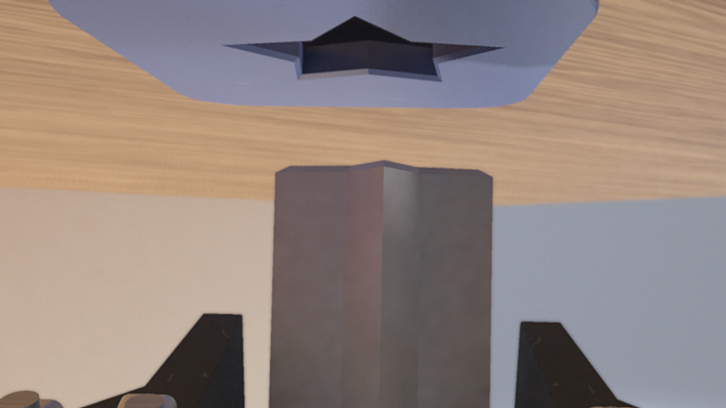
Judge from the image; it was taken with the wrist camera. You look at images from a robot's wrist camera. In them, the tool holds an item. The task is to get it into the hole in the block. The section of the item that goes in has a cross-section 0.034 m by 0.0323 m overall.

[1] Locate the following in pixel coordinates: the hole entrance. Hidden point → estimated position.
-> (364, 57)
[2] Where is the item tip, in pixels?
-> (383, 170)
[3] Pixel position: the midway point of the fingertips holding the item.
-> (379, 379)
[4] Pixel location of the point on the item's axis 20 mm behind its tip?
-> (381, 293)
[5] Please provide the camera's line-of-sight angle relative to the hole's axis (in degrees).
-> 76
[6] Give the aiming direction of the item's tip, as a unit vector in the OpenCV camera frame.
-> [0.02, -1.00, 0.05]
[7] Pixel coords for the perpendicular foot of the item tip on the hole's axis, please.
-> (361, 171)
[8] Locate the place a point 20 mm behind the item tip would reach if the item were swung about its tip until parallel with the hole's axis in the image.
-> (381, 293)
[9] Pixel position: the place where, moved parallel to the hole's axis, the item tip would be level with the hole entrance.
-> (386, 53)
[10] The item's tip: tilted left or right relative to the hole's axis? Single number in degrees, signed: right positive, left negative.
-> 0
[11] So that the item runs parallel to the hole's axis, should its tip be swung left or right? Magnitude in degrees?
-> 0°
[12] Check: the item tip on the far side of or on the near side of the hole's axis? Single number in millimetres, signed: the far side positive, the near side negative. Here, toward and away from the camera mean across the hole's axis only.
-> -3.0
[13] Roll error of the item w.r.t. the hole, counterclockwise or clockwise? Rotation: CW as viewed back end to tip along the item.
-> Clockwise
